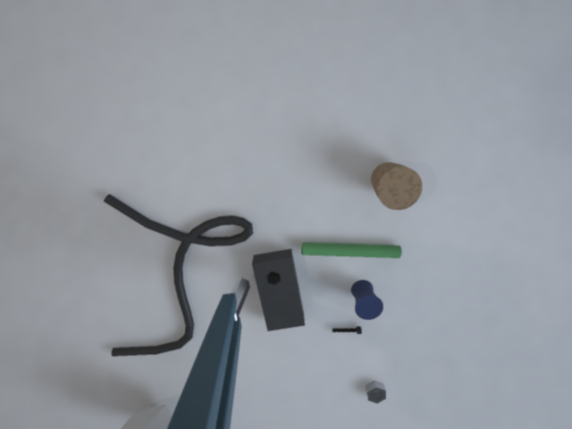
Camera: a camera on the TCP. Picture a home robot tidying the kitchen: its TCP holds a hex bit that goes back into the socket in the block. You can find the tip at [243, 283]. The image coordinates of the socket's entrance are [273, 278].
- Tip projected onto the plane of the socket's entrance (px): [243, 282]
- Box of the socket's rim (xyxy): [266, 271, 280, 284]
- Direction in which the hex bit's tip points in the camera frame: [0.12, -0.34, 0.93]

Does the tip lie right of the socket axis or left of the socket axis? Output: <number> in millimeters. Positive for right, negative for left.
-17

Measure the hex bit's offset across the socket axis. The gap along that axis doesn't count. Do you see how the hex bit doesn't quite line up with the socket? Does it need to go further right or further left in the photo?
It needs to go further right.
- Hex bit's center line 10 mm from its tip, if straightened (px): [241, 292]

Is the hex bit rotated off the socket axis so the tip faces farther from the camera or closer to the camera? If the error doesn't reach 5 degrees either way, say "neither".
neither
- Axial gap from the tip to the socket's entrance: 2 mm

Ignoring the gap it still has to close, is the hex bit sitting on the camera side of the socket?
No
